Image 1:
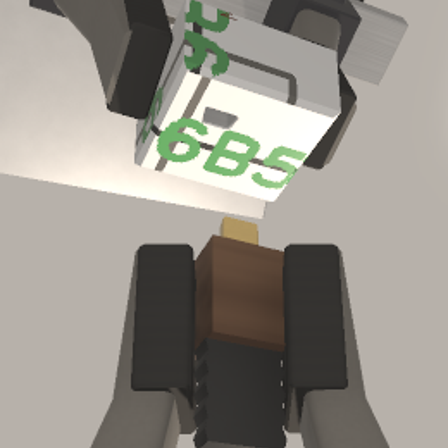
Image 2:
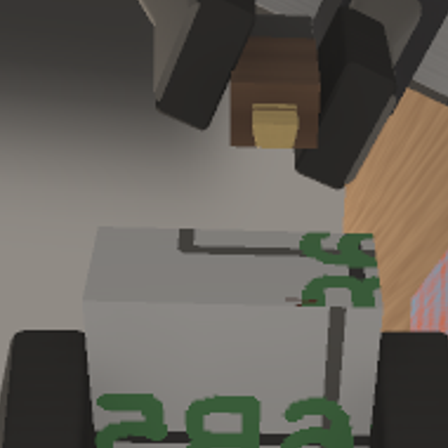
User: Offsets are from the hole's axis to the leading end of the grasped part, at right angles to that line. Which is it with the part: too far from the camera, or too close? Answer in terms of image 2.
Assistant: Too close to the camera, 7.2 mm.
